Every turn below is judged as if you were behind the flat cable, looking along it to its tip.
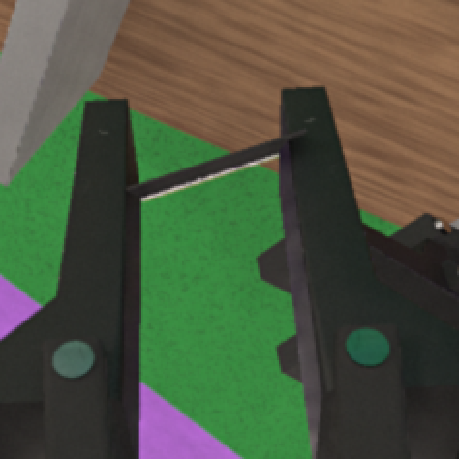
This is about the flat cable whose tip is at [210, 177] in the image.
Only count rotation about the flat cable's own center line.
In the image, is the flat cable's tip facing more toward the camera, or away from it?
away
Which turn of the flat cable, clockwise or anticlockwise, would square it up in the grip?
clockwise
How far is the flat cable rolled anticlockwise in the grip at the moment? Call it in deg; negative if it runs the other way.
15
